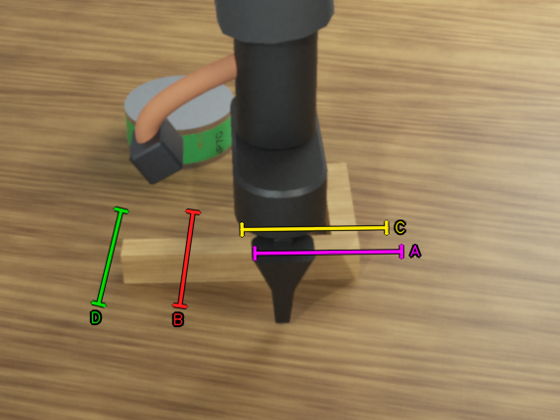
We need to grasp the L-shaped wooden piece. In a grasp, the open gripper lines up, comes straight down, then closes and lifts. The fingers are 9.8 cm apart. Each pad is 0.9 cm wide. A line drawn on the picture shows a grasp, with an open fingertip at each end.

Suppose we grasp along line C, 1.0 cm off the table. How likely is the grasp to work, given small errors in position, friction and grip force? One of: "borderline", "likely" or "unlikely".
likely
